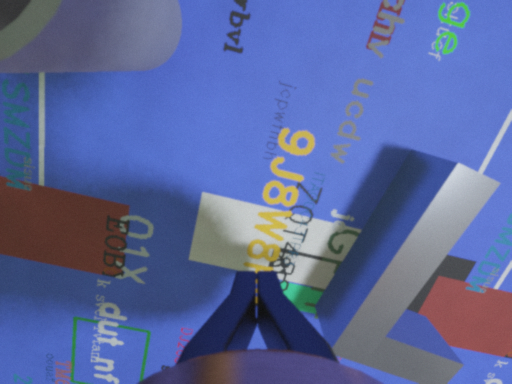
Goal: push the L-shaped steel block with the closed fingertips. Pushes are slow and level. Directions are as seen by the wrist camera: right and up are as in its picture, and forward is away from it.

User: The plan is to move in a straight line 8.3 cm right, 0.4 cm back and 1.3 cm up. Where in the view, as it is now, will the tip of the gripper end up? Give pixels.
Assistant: [427, 265]

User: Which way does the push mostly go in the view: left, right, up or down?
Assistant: right

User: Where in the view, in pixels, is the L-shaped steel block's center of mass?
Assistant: [391, 284]

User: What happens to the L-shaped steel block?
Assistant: It slides, and turns clockwise by about 25° (seen from above).

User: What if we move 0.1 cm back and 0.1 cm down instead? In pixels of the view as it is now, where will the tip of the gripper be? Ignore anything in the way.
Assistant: [256, 292]

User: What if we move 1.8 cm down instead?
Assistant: [256, 323]
